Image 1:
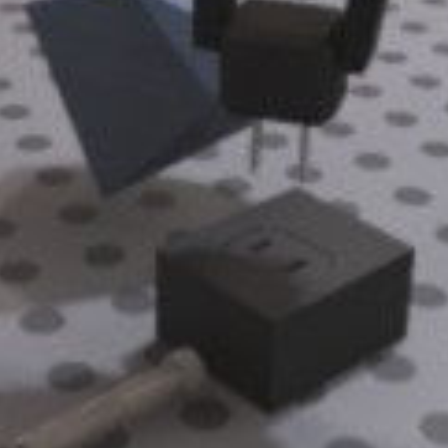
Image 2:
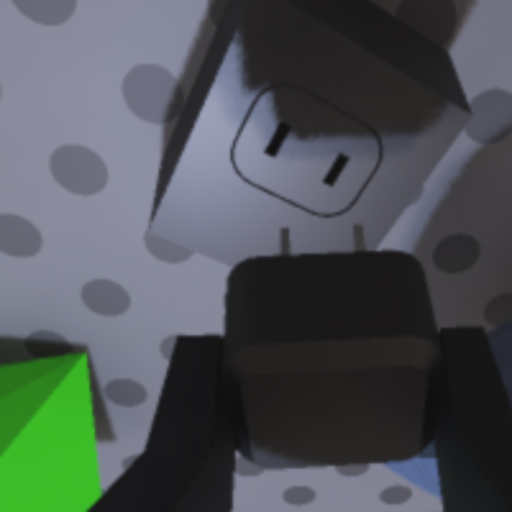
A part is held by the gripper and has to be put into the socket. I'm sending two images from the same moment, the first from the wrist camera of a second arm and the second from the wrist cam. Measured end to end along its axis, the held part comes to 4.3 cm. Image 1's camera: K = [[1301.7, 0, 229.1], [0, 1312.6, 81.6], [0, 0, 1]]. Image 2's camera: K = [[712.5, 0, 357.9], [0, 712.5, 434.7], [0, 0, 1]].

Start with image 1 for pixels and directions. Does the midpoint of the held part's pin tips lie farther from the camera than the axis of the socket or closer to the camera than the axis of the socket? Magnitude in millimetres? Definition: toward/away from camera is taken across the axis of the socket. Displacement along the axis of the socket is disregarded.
Farther, 4 mm
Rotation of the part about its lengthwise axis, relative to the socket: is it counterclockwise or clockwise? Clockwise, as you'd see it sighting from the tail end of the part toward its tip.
Counterclockwise
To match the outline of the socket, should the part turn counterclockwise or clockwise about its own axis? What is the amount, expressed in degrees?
Clockwise, 31.4 degrees
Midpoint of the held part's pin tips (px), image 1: (279, 171)
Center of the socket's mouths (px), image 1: (278, 255)
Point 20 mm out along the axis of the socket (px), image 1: (281, 186)
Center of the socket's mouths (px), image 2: (307, 155)
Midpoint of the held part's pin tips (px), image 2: (321, 240)
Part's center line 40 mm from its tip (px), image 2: (335, 407)
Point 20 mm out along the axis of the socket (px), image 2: (311, 215)
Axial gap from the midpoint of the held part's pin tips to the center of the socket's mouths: 22 mm
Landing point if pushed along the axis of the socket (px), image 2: (316, 172)
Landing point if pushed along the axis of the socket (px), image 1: (275, 247)
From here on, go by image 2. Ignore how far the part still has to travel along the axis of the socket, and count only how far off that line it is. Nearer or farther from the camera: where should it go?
nearer
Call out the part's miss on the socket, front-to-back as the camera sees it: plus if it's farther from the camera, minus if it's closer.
+4 mm
